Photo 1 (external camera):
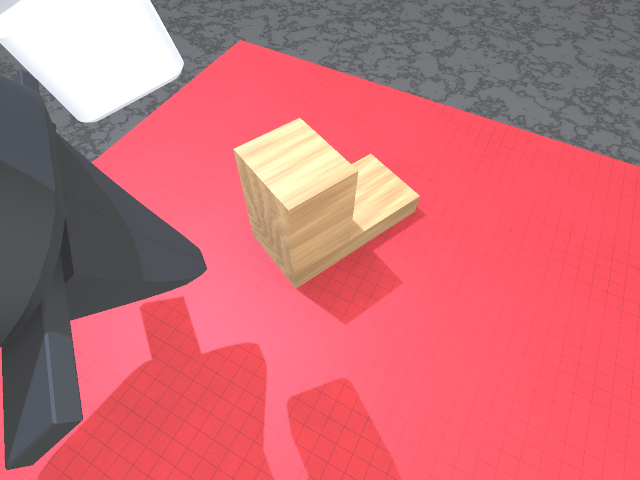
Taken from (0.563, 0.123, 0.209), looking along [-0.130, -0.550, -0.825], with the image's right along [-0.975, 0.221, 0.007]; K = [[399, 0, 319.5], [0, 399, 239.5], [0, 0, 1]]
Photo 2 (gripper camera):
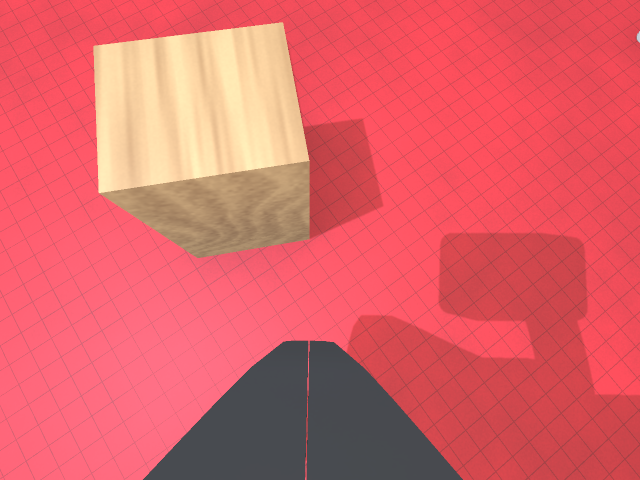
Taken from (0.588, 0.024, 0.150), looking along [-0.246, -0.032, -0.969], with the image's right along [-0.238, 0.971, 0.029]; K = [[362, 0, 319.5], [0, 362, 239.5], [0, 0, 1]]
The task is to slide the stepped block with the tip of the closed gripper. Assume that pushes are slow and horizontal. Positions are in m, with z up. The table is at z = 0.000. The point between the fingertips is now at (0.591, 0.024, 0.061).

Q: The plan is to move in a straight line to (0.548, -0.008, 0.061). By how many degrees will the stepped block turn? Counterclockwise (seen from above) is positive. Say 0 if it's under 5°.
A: 0

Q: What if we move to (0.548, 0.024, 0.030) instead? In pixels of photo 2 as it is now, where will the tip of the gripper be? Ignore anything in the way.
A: (339, 216)
